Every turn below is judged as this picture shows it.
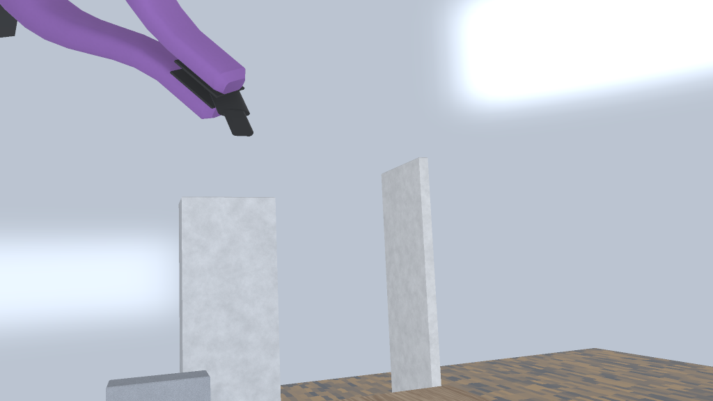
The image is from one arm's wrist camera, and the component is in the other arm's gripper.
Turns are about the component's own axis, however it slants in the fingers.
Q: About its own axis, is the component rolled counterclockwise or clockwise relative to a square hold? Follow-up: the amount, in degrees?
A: Counterclockwise, 6.9 degrees

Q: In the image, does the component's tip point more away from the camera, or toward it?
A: Toward
